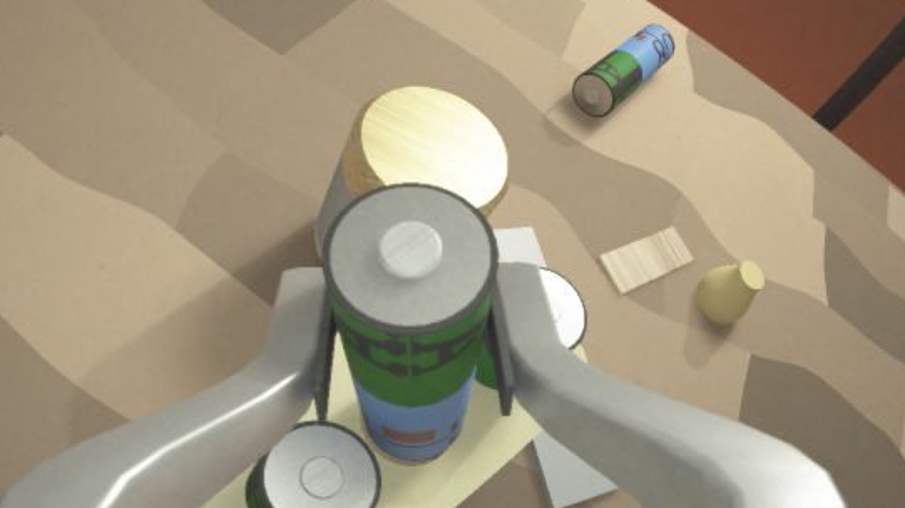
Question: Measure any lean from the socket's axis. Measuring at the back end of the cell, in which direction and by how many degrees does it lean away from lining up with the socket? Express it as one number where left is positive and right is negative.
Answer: +18.1°

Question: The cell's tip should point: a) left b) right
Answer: a

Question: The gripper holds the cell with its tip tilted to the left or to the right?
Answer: The tip is tilted to the right.
